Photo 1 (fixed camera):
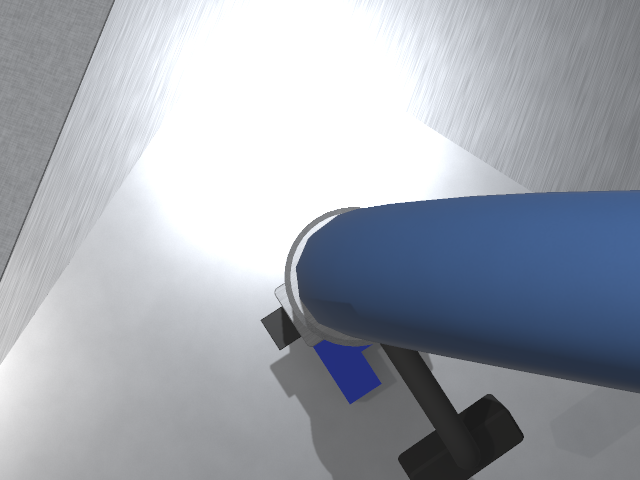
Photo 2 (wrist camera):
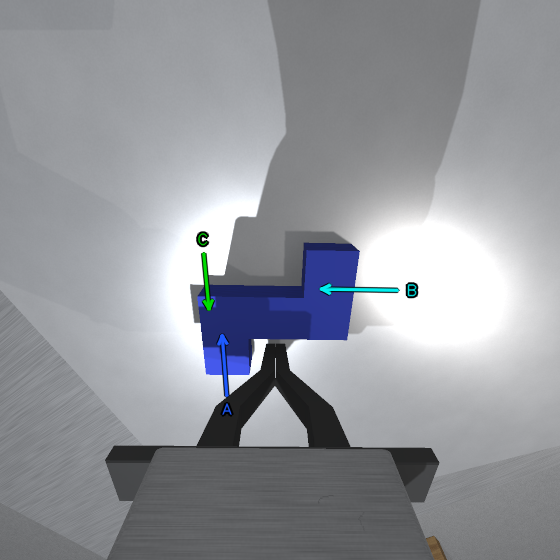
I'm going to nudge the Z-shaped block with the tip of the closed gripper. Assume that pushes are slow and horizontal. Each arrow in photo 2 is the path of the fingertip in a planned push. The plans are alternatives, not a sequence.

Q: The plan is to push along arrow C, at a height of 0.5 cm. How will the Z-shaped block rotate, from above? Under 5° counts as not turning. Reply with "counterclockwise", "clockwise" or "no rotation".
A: counterclockwise

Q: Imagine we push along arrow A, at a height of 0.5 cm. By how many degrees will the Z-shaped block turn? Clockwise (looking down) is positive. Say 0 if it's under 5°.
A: 16
